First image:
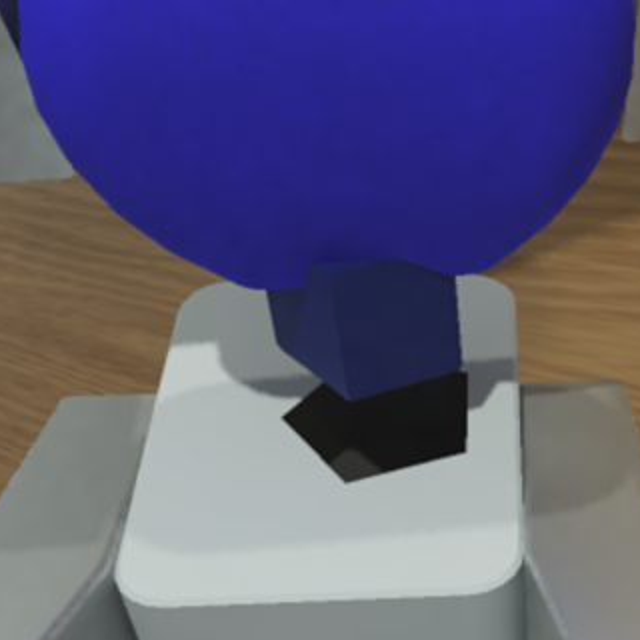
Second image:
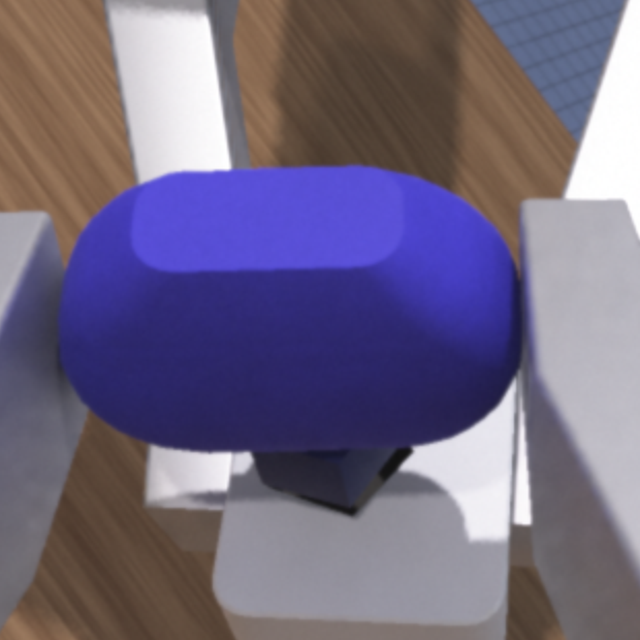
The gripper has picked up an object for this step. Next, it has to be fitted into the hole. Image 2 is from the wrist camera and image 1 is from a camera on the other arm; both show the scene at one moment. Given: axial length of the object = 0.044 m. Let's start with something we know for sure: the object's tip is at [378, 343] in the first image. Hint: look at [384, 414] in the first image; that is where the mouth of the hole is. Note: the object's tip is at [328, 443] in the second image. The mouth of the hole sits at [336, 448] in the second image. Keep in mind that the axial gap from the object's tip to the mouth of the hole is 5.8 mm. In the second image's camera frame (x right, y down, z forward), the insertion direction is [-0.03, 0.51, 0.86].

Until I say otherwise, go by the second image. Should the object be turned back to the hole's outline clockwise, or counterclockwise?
clockwise
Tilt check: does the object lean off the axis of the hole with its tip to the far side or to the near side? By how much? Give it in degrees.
far side, 3°
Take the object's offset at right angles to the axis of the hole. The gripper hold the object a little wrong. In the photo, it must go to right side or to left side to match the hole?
Right side
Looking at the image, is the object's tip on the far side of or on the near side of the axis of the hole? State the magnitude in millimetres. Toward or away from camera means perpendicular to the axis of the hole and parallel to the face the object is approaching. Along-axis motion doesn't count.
near side, 2 mm
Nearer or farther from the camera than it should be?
nearer
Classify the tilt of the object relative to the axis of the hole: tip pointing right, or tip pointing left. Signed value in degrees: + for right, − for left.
1
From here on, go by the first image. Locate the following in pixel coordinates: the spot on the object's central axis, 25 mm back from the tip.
[341, 60]
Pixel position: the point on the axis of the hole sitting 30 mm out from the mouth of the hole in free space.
[338, 96]
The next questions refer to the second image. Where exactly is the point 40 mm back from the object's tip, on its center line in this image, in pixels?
[275, 244]
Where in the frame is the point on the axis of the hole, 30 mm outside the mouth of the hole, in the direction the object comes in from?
[305, 303]
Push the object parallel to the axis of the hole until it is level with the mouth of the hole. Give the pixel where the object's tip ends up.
[333, 467]
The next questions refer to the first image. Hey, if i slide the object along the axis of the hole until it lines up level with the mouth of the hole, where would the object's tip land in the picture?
[385, 395]
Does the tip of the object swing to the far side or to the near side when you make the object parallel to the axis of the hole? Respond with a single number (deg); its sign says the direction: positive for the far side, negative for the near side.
3
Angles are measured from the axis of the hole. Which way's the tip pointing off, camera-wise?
Toward the camera.
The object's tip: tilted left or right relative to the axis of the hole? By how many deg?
0°
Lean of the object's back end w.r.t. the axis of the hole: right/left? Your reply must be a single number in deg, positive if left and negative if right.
0
